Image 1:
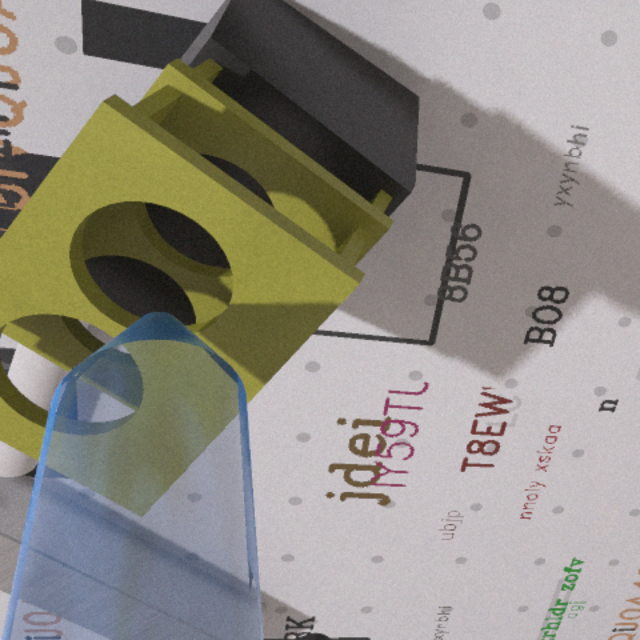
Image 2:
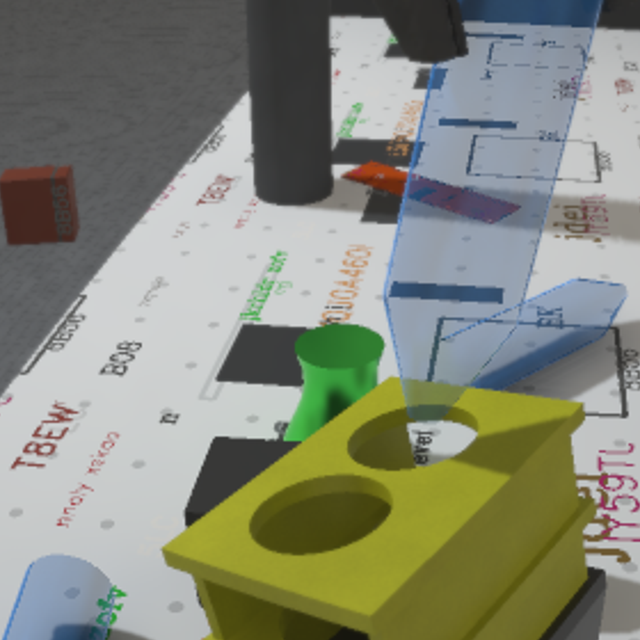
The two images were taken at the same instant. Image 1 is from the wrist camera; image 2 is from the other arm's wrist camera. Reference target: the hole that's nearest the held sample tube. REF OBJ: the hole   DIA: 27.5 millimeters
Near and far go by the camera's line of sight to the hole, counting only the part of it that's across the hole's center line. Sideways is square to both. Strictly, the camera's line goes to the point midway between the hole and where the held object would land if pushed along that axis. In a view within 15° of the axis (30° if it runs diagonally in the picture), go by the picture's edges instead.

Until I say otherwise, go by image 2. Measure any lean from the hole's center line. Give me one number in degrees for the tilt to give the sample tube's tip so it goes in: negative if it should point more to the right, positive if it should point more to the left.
-22°
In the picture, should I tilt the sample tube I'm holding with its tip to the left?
No
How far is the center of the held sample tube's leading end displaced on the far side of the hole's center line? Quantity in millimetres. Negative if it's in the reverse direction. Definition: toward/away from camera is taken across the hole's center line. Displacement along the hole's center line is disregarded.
-7
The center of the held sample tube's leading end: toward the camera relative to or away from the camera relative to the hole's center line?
toward
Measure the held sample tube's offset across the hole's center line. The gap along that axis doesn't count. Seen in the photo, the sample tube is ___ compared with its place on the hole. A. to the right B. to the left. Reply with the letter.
A
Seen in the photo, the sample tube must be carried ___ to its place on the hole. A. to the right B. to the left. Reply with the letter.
B
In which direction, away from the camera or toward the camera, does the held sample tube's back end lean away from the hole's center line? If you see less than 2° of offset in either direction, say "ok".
toward
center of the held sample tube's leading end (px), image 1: [158, 327]
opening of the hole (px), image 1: [152, 271]
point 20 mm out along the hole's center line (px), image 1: [93, 330]
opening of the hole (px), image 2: [412, 435]
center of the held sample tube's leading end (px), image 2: [424, 415]
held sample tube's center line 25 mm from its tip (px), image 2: [452, 300]
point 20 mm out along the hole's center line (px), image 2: [395, 347]
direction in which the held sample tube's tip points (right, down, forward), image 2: [-0.22, 0.91, 0.36]
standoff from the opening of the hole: 7 mm
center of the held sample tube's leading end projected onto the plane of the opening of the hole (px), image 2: [430, 448]
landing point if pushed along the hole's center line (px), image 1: [177, 306]
